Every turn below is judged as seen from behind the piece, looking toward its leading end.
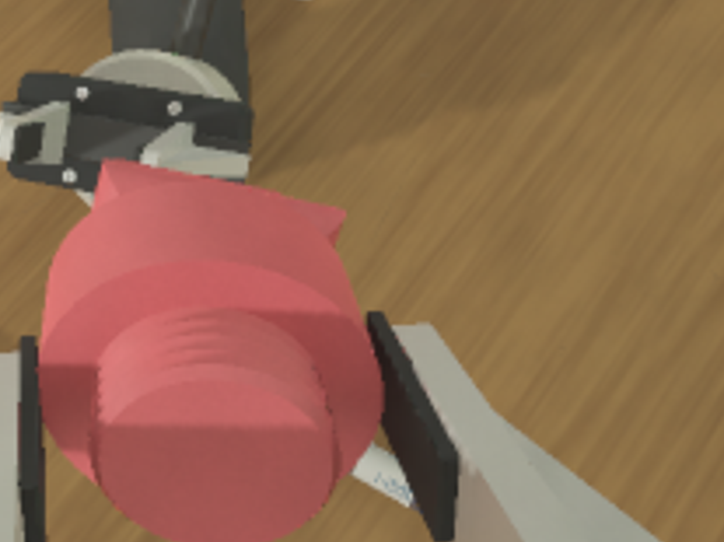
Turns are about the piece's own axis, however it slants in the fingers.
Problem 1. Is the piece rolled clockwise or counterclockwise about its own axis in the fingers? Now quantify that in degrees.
Clockwise, 16°
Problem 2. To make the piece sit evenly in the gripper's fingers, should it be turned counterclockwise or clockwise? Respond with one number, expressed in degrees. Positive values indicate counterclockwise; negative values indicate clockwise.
16
